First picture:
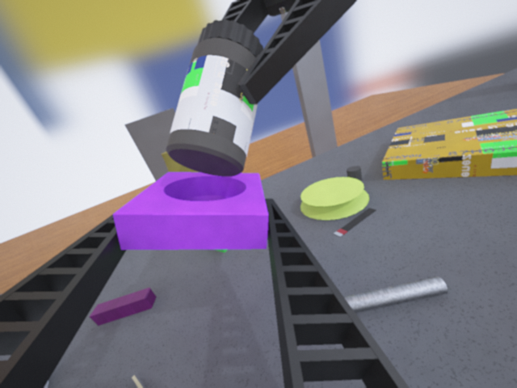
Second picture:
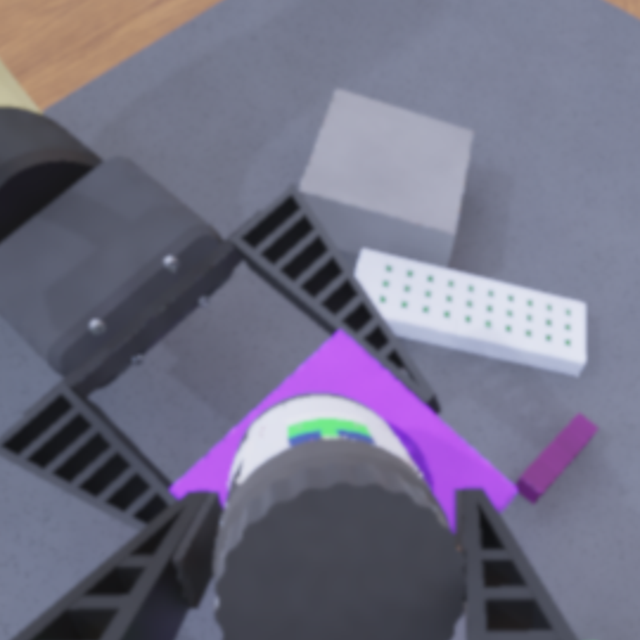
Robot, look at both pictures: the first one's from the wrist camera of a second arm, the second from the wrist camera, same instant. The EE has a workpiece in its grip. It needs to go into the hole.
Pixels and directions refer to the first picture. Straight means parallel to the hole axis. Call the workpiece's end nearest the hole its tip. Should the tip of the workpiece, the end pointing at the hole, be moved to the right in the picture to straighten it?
Yes

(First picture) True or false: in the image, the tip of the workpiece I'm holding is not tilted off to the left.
False

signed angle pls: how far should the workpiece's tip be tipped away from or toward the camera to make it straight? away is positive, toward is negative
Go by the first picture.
+30°

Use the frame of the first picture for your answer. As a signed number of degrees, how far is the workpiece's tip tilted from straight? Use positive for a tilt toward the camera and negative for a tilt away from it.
+30°

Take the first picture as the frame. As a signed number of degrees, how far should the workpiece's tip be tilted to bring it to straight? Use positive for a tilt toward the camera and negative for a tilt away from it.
-30°

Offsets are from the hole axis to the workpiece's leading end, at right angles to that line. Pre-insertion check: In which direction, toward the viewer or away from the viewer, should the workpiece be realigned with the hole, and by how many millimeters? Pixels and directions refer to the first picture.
Away from the viewer, 6.9 mm

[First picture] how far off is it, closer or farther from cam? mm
closer, 6.9 mm

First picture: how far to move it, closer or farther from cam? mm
farther, 6.9 mm
